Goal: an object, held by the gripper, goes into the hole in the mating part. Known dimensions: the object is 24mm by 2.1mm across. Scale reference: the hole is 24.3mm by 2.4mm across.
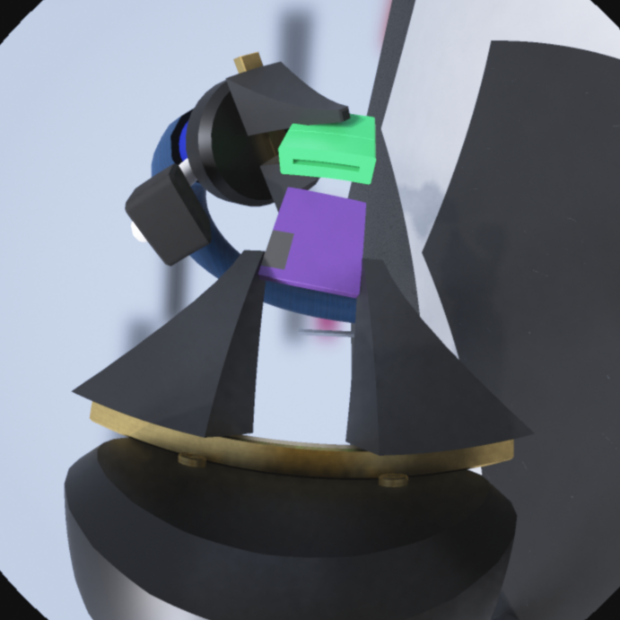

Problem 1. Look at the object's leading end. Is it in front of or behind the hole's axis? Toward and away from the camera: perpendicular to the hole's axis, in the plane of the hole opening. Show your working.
Leading end at (326, 196), hole at (325, 164)
Gap along the axis ≈ 20.1 mm
Pushed straight in, it lands at (334, 161)
Its miss has a component of 5.1 px toward the viewer
Scale that way ≈ 2.2 px/mm
Offset = 5.1 / 2.2 = 2.3 mm
=> in front
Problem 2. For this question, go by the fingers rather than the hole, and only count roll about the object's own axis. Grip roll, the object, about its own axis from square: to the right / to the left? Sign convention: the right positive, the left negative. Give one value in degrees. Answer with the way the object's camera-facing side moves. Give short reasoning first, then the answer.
Across its leading end, its midline runs from (288, 189) to (365, 204)
Square in the fingers, that would run from (288, 191) to (366, 202)
So it's rolled about 5° to the right
=> 5
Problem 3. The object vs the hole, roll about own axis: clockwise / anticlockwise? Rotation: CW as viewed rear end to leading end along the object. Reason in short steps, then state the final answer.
Across its leading end, its midline runs from (288, 189) to (365, 204)
Matched to the hole, that would run from (288, 191) to (366, 202)
So it's rolled about 5° clockwise
=> clockwise
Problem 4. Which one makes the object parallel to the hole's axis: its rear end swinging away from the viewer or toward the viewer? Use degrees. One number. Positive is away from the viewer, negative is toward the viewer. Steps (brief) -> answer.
If it were straight, the object would be seen about 41° from end-on
It's seen about 41° from end-on
Its rear end leans 41 - 41 = 0°
=> 0
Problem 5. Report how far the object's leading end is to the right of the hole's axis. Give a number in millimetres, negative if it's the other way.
2.6
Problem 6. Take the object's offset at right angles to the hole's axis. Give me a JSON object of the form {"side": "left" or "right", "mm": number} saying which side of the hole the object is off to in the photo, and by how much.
{"side": "right", "mm": 2.6}
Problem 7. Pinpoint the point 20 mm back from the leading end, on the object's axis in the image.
(316, 246)
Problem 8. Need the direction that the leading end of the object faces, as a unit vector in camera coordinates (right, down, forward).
[0.16, -0.90, 0.40]
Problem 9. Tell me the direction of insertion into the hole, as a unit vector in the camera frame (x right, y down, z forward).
[0.16, -0.90, 0.40]
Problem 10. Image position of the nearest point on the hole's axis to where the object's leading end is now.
(317, 199)
